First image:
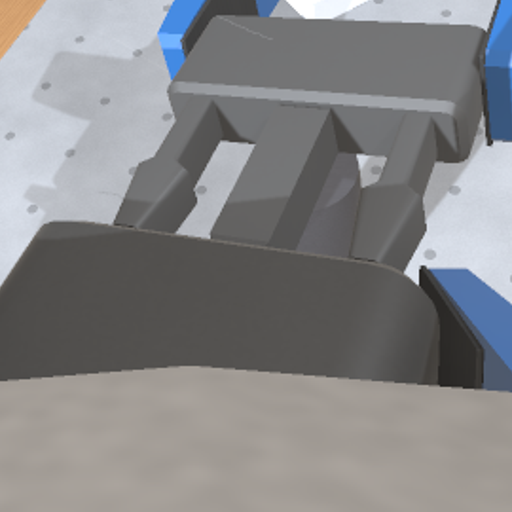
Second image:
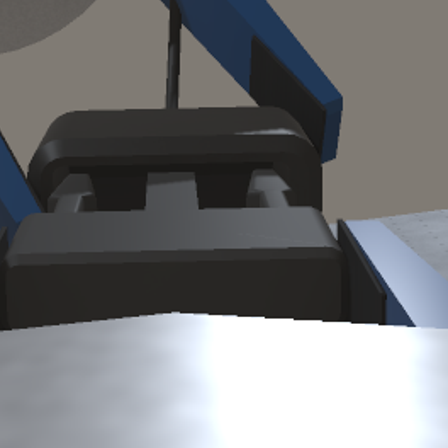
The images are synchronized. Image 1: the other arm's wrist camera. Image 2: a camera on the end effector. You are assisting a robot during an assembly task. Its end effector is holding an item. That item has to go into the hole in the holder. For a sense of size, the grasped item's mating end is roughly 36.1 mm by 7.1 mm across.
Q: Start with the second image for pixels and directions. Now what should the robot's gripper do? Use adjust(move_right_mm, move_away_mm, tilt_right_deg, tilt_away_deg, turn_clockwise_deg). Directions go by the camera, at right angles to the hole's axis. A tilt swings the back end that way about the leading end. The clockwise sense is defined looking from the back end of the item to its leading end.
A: adjust(0.0, 0.0, 0, 0, 0)
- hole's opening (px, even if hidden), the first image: [236, 276]
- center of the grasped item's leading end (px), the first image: [243, 262]
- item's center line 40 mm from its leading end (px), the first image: [344, 49]
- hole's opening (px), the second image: [171, 189]
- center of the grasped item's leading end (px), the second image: [171, 193]
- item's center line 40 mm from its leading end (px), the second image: [173, 292]
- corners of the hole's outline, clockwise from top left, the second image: [52, 166], [289, 161], [289, 212], [54, 218]
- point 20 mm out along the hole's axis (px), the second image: [172, 230]
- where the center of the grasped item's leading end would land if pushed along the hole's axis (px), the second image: [171, 189]
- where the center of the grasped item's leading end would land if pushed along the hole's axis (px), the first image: [236, 276]
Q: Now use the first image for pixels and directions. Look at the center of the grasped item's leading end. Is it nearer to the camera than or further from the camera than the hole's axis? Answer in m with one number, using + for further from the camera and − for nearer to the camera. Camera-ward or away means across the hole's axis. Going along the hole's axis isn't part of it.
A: 0.0000
